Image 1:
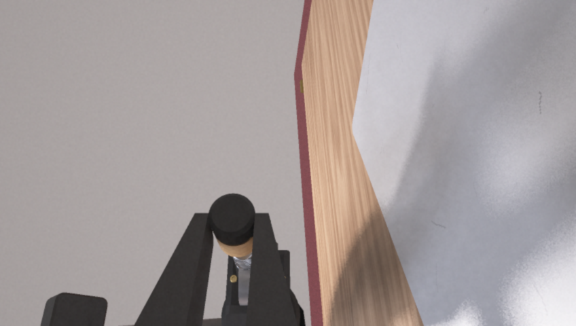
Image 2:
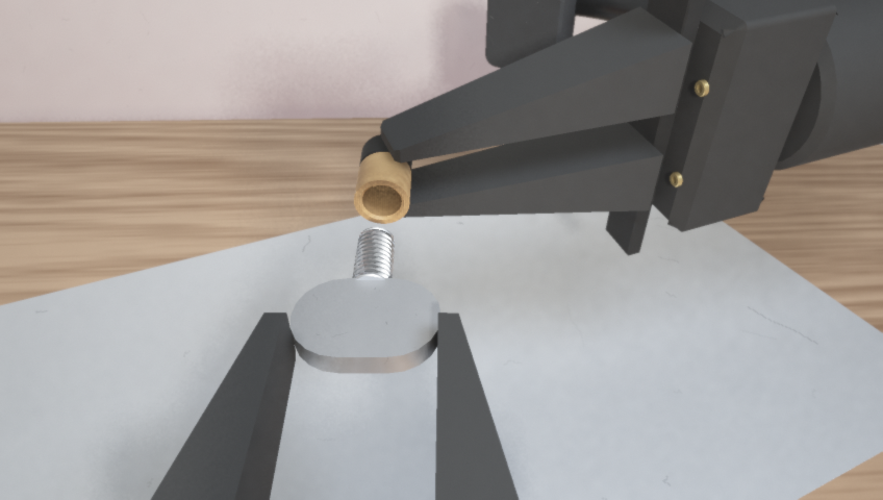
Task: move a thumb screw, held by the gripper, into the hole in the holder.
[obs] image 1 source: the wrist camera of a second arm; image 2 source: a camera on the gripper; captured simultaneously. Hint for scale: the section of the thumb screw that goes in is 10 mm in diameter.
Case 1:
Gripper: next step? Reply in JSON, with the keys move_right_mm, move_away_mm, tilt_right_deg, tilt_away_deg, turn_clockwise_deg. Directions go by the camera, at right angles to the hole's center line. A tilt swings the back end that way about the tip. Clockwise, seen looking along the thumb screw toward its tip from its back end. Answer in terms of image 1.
{"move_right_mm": 0.0, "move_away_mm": -0.2, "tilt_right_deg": 0, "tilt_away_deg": 0, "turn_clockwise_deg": 0}
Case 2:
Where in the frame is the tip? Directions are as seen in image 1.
(242, 248)
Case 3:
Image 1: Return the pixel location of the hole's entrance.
(238, 236)
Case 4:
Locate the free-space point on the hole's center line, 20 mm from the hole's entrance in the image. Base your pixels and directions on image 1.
(243, 251)
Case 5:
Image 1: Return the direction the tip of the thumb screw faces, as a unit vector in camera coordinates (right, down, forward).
[0.00, -0.46, -0.89]
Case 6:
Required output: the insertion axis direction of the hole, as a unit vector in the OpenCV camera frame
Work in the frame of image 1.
[0.00, -0.46, -0.89]
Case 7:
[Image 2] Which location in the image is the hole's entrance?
(381, 202)
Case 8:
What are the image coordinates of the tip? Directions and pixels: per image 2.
(376, 240)
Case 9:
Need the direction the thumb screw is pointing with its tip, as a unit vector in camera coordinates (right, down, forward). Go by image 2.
[0.01, -0.67, 0.74]
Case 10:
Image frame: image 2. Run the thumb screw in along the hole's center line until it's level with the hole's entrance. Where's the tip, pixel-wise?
(381, 202)
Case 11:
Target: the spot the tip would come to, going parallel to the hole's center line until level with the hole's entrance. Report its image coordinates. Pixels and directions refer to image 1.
(238, 236)
